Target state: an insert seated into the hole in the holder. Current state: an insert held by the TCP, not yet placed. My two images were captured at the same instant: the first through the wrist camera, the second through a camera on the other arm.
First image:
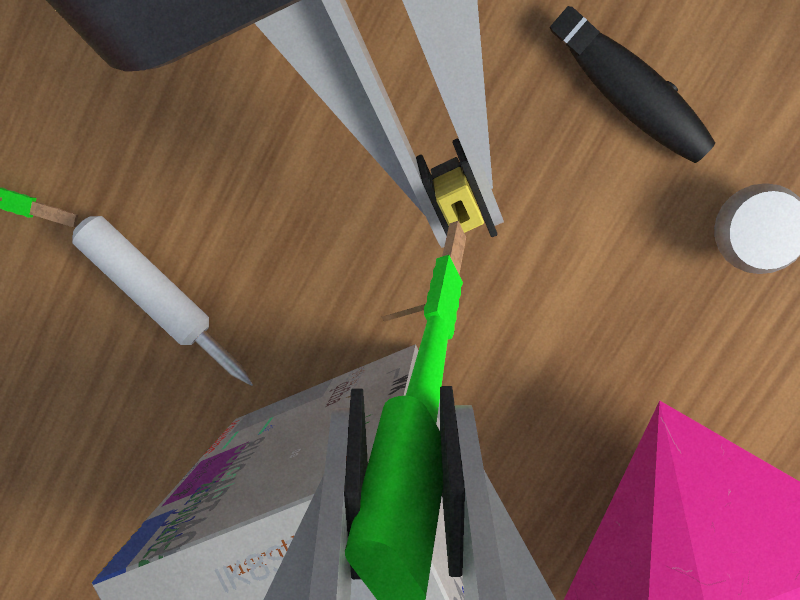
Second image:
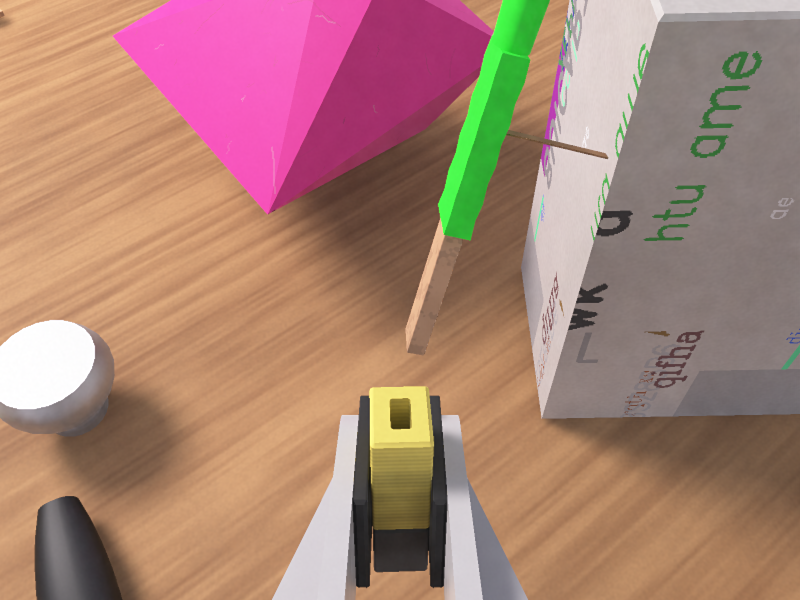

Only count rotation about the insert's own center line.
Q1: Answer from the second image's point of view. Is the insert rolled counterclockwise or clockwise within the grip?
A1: counterclockwise
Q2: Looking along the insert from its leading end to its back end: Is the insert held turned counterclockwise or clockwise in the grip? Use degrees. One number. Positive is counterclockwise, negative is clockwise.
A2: -25
